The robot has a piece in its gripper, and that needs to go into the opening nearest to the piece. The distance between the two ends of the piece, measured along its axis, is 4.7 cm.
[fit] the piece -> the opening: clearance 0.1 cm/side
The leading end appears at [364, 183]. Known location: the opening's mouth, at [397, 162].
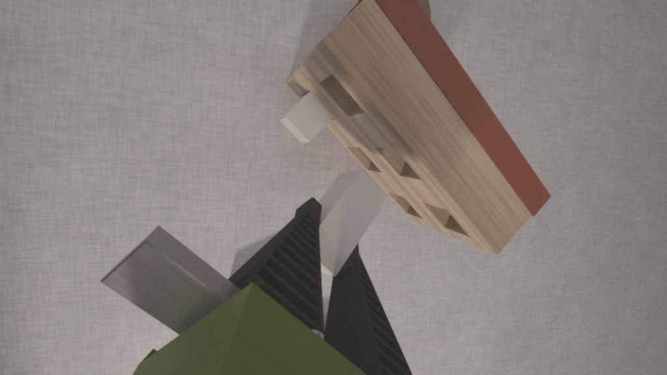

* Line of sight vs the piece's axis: 64.7 deg
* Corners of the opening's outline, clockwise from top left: [374, 147], [394, 147], [421, 179], [399, 175]

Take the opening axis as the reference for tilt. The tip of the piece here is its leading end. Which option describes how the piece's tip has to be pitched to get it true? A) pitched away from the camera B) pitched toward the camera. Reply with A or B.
B

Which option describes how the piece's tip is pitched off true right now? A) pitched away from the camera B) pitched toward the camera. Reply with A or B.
A

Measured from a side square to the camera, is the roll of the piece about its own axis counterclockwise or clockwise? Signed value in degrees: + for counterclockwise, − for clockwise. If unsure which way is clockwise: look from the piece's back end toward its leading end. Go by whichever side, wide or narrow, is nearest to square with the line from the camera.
-24.7
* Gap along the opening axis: 20.1 mm
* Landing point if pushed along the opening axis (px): [390, 155]
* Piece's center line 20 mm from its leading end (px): [342, 214]
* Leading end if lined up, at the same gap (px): [370, 191]

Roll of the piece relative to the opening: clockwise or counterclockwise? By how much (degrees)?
Clockwise, 1.2 deg
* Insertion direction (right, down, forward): [0.68, -0.72, 0.13]
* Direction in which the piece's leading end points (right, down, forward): [0.56, -0.74, 0.37]

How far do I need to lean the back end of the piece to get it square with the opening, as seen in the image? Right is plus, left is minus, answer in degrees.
-7.0°

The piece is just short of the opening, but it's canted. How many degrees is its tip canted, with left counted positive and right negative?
+7.0°
